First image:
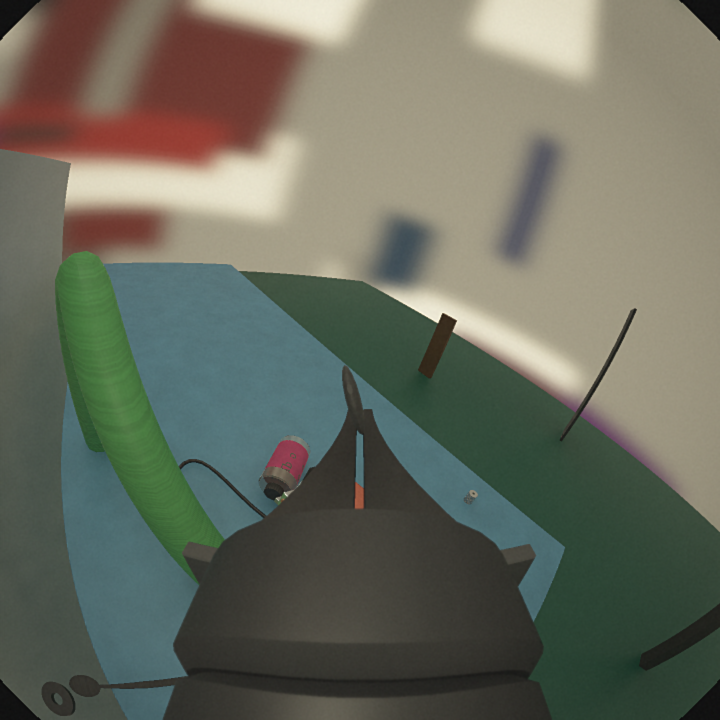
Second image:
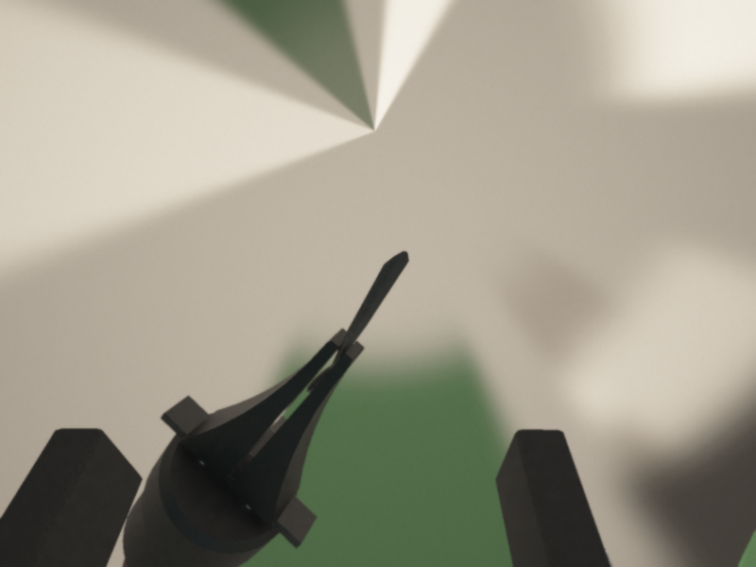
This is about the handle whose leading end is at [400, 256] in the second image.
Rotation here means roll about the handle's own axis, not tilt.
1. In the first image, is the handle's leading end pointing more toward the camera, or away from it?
away

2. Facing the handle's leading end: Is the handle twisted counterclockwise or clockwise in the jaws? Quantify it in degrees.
14 degrees clockwise

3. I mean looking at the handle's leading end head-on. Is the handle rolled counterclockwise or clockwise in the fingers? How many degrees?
14 degrees clockwise
